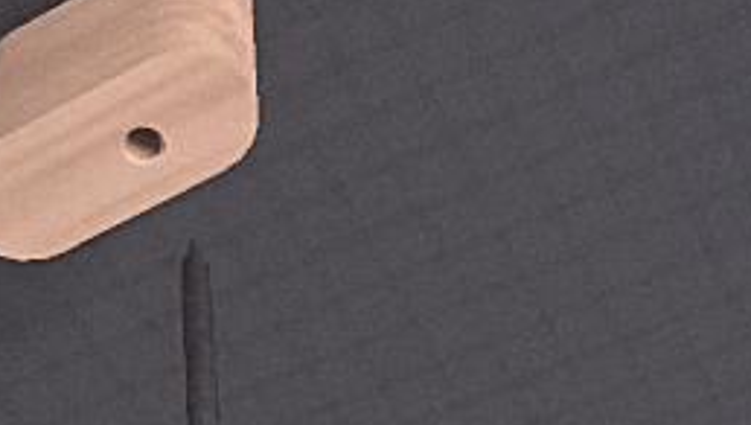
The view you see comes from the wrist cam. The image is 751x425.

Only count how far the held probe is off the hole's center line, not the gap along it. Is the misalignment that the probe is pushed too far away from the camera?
No

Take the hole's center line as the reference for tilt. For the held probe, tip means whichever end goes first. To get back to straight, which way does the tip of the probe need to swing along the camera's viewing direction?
Away from the camera

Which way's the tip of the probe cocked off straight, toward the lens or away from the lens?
Toward

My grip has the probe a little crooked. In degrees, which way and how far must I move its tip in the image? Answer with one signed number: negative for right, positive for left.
-3°

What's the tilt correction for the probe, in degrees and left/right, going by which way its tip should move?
3° right

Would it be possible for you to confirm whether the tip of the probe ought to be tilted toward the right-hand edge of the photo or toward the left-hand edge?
It ought to be tilted toward the right-hand edge.

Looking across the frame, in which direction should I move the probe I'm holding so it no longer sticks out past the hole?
To the left.
